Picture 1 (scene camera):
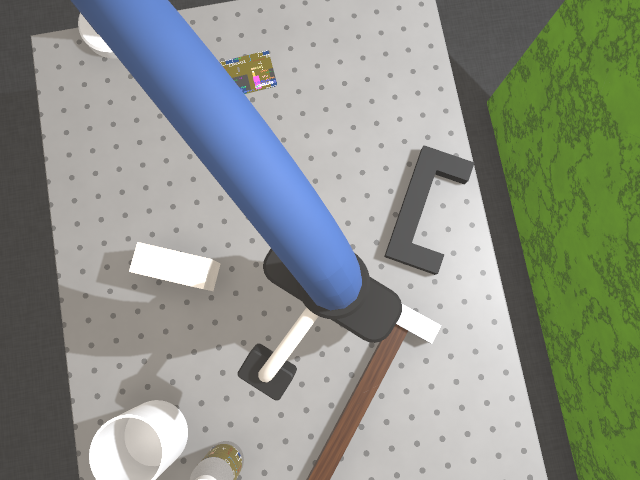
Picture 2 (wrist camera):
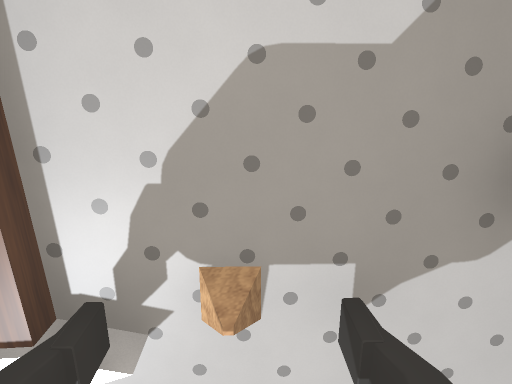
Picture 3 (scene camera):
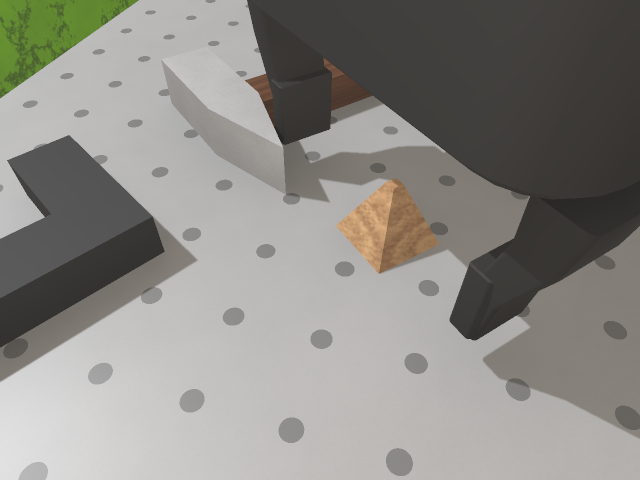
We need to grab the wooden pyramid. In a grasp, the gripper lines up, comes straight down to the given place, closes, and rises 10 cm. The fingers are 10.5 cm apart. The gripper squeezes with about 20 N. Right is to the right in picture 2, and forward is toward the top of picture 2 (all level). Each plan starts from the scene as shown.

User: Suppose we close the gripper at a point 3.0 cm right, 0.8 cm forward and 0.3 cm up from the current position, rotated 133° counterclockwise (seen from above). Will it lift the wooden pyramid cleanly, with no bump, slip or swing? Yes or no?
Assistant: No

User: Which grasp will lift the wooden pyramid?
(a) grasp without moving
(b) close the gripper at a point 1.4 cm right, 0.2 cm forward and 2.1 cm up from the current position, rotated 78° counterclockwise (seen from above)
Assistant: (a)
